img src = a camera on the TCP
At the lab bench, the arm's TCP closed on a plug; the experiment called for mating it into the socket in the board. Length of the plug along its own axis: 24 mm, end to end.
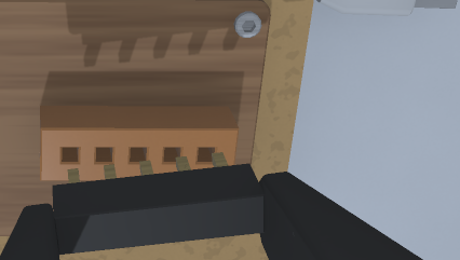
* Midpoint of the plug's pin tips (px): [145, 165]
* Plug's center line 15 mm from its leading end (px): [154, 201]
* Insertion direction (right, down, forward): [-0.02, -0.43, 0.90]
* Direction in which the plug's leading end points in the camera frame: [-0.02, -0.43, 0.90]
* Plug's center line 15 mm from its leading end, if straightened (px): [154, 201]
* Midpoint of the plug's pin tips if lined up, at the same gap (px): [143, 177]

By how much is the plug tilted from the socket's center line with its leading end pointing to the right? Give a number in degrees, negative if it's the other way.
0.0

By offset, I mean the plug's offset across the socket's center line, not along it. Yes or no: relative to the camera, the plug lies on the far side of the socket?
No

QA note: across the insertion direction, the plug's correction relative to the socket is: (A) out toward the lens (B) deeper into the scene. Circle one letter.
B

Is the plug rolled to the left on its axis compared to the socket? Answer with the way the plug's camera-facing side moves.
Yes

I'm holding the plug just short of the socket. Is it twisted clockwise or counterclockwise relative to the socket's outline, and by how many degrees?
Counterclockwise, 7.3 degrees.
